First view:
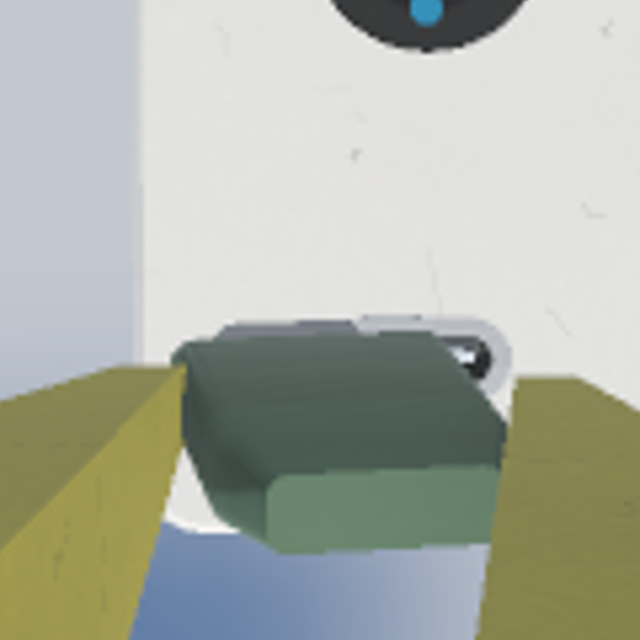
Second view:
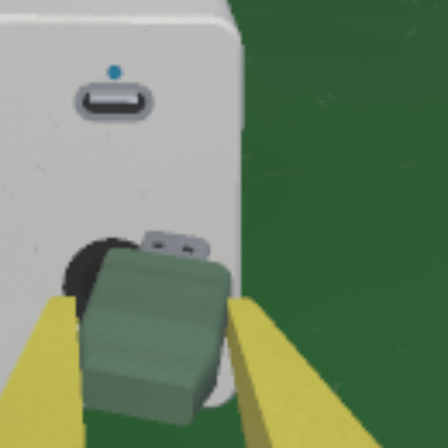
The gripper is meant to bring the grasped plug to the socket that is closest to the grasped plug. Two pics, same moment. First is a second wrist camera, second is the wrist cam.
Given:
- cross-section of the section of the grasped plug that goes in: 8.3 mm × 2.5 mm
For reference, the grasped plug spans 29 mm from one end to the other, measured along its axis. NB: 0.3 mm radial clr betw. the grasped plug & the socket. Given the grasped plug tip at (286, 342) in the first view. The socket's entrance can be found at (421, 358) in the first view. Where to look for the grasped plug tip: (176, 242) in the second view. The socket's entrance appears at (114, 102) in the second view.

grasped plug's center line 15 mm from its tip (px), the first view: (334, 422)
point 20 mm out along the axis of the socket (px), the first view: (403, 448)
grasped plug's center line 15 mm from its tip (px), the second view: (157, 315)
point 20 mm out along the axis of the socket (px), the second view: (123, 179)
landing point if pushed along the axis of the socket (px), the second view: (159, 149)
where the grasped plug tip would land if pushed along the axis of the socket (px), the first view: (319, 252)

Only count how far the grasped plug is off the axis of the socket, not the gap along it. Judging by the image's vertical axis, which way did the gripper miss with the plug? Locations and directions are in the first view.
Up

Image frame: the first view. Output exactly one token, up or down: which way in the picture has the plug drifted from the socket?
up

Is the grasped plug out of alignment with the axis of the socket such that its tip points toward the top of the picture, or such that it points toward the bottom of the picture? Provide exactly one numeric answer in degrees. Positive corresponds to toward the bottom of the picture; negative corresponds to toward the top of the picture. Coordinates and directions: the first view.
-2

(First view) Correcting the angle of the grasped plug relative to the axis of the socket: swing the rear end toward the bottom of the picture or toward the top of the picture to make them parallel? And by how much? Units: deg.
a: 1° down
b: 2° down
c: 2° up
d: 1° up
c

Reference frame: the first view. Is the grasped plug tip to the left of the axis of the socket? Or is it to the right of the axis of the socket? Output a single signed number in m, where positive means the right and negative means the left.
-0.0063

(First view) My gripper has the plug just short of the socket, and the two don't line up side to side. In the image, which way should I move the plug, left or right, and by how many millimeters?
Right, 6.3 mm

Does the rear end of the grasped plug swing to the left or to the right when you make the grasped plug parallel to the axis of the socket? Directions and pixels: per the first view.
left

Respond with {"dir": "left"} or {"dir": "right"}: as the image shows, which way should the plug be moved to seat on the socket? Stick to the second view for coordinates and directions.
{"dir": "left"}

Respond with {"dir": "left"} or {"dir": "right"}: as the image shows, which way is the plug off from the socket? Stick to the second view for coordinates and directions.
{"dir": "right"}
